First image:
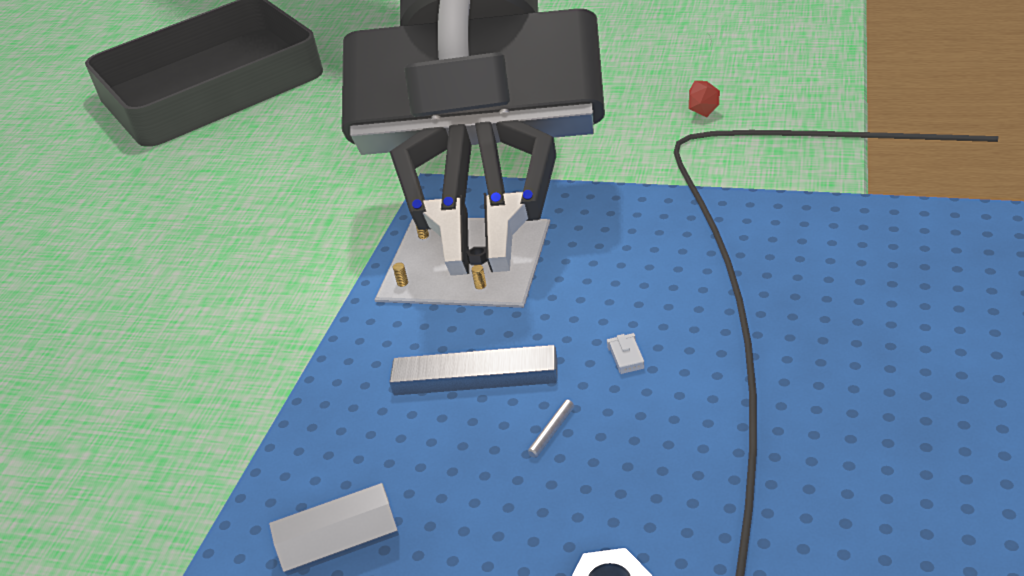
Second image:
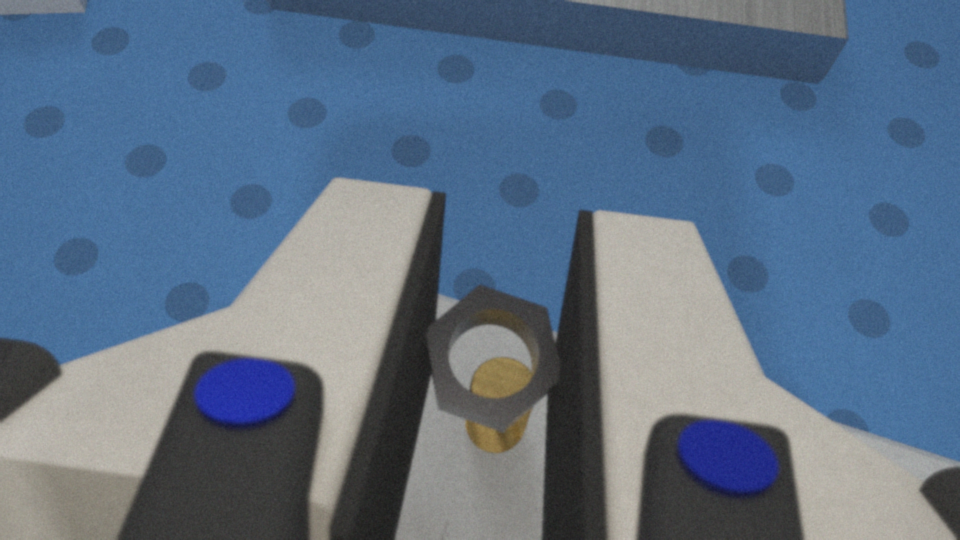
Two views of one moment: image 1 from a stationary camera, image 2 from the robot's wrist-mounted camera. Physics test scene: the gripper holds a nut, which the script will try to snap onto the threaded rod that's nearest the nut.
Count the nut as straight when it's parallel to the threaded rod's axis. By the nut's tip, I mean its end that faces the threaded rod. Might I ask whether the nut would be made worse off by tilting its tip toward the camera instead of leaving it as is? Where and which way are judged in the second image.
No
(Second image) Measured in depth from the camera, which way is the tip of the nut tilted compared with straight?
Away from the camera
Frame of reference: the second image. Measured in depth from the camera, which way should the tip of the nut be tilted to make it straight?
Toward the camera
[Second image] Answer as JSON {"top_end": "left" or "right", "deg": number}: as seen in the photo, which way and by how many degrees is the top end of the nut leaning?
{"top_end": "right", "deg": 2}
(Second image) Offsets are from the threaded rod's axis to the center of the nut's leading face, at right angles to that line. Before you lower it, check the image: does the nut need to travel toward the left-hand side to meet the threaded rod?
No
